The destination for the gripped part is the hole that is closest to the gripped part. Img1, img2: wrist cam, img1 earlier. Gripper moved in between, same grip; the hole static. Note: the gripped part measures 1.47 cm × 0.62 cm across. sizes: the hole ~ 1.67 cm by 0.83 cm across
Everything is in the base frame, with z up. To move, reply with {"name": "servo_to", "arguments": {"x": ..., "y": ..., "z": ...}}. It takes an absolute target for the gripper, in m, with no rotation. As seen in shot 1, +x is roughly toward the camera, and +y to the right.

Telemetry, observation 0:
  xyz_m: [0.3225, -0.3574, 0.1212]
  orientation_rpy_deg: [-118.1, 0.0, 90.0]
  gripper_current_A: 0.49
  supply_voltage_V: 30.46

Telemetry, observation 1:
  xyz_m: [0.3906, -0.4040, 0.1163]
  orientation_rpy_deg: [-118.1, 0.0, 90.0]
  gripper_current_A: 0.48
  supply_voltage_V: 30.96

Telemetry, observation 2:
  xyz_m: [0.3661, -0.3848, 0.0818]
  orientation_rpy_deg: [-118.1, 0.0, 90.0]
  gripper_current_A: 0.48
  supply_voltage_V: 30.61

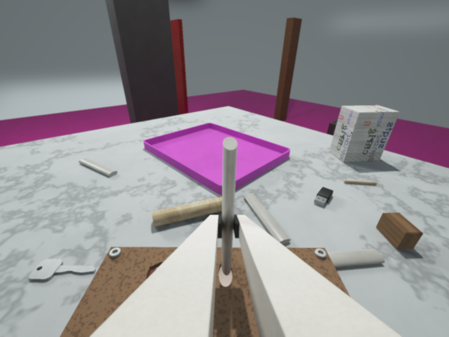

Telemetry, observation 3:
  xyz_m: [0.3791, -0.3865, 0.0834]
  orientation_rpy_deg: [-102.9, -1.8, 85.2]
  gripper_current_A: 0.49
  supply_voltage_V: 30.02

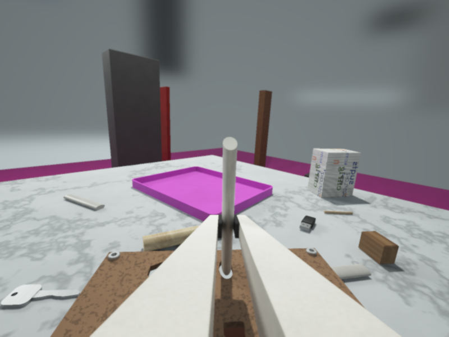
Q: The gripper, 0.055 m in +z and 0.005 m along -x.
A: {"name": "servo_to", "arguments": {"x": 0.3741, "y": -0.3865, "z": 0.1384}}
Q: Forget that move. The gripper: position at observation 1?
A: [0.3906, -0.4040, 0.1163]
